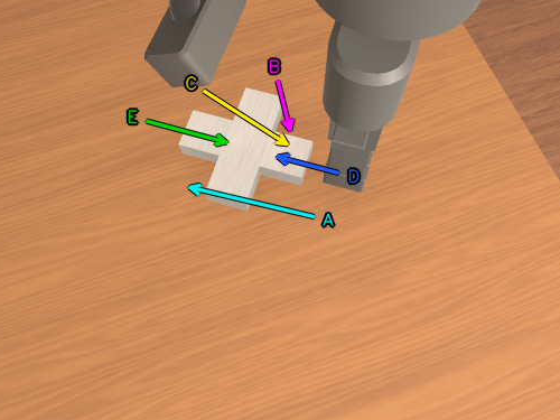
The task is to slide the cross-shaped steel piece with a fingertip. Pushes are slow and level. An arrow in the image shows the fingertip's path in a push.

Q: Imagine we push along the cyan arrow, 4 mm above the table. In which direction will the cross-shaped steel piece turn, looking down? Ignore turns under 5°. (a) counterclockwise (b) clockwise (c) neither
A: b
